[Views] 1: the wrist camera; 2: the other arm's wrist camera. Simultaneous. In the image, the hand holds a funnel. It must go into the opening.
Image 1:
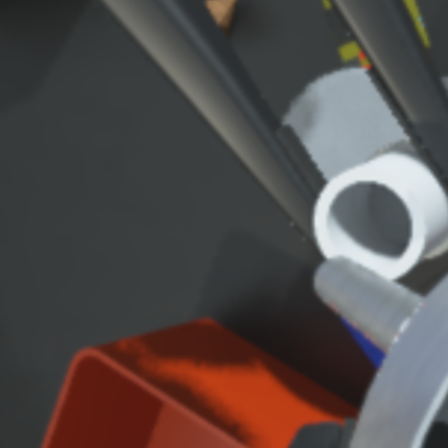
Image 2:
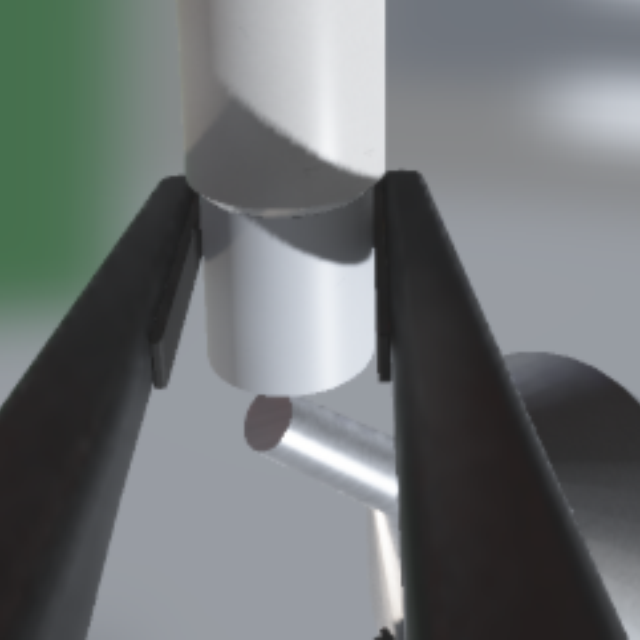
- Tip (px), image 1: (337, 279)
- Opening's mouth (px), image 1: (369, 225)
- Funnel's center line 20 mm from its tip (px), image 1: (393, 317)
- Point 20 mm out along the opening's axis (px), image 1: (325, 251)
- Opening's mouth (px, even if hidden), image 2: (291, 344)
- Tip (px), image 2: (267, 418)
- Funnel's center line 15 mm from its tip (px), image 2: (334, 449)
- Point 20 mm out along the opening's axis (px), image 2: (295, 482)
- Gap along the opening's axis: 14.1 mm
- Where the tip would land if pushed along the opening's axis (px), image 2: (264, 323)
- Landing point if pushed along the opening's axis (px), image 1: (366, 259)
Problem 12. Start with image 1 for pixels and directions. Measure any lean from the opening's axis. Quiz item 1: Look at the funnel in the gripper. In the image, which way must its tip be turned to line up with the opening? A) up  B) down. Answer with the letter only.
B
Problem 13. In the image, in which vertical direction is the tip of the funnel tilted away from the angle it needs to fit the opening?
Up
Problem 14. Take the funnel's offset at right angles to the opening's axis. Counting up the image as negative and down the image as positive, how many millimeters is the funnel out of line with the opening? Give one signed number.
+6.3 mm
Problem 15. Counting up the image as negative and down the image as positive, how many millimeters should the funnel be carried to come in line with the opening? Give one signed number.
-6.3 mm
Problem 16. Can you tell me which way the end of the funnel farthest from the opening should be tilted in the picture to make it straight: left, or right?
Left
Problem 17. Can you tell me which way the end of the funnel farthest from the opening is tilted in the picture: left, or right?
Right
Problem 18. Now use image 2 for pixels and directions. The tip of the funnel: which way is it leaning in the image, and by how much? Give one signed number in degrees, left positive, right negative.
38°
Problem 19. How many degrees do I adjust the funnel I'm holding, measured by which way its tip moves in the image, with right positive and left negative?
38°
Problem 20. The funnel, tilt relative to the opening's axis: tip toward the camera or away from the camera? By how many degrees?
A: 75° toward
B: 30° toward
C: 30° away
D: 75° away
B
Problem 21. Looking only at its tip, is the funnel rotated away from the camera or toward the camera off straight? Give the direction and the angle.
Toward the camera, 30°
